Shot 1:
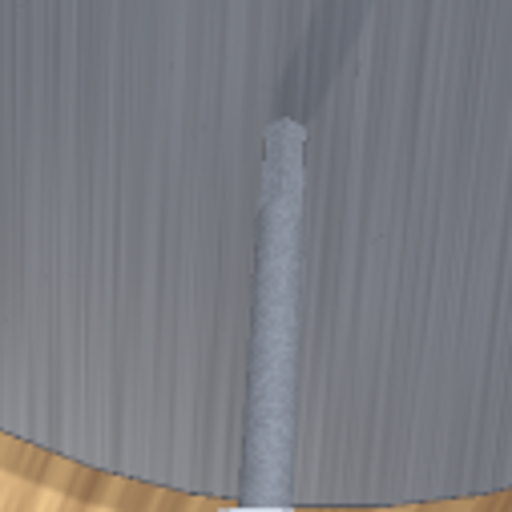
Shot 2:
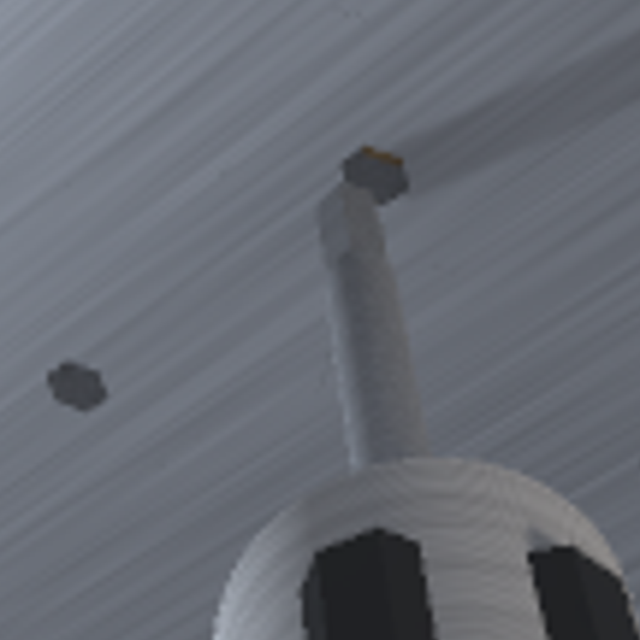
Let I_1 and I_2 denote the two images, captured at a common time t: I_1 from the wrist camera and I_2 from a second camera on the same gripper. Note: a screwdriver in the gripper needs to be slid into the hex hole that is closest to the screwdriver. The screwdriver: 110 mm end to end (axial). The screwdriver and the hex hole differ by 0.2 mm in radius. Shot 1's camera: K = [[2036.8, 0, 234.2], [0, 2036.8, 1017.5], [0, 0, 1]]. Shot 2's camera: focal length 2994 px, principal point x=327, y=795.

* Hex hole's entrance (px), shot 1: x=284, y=151
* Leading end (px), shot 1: x=285, y=136
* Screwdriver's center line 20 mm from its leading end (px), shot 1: x=276, y=309
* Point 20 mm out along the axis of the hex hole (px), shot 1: x=284, y=212
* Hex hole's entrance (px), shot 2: x=374, y=176
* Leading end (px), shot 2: x=347, y=212
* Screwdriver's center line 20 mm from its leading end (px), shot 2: x=374, y=361
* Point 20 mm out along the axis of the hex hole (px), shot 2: x=282, y=414
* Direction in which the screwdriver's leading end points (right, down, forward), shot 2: [-0.06, -0.52, 0.85]
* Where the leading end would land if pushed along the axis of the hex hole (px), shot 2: x=356, y=190
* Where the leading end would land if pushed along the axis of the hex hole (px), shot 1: x=285, y=131

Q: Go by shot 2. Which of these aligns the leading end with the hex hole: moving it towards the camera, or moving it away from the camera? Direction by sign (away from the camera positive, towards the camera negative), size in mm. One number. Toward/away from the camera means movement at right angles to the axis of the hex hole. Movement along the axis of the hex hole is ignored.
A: -1.3

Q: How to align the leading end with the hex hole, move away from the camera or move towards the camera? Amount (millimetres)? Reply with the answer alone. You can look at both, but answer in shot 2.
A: 1.3 mm towards

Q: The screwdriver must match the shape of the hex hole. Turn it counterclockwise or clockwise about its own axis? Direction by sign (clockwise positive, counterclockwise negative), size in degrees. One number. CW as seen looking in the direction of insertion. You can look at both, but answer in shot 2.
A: 1

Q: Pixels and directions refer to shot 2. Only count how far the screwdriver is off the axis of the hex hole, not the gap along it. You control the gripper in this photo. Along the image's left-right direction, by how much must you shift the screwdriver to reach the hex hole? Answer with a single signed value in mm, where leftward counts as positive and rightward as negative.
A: -0.6 mm

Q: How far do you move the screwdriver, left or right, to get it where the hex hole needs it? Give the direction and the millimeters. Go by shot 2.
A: 0.6 mm right

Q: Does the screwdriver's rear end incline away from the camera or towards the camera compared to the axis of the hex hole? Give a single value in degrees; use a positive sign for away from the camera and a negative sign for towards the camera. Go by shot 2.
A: -21
